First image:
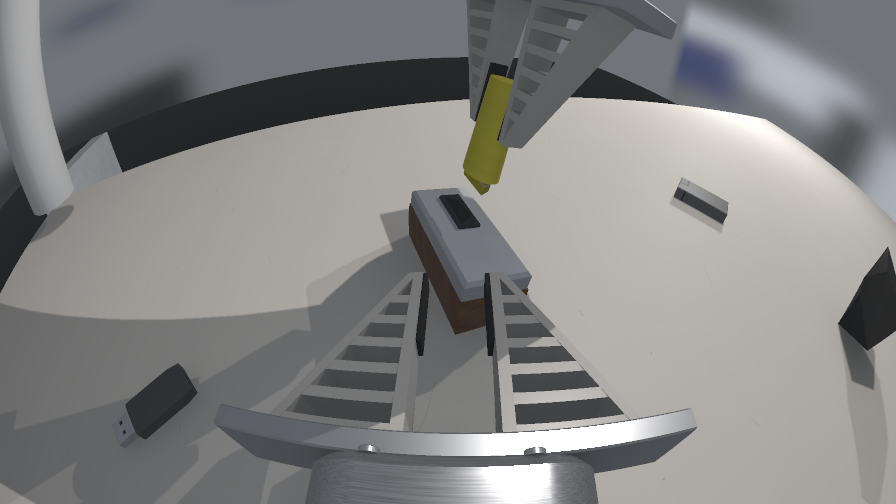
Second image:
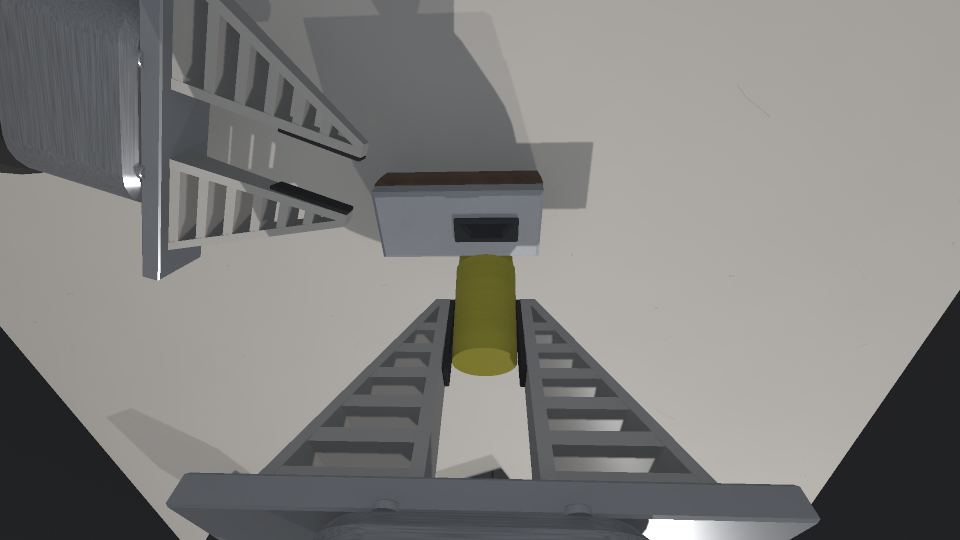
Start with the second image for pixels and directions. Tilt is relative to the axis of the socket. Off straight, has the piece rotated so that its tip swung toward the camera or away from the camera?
Toward the camera
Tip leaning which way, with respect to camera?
Toward the camera.
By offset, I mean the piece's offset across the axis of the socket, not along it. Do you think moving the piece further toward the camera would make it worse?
No
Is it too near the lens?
No
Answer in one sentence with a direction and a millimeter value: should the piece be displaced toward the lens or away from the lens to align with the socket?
It should be displaced 6.7 mm toward the lens.
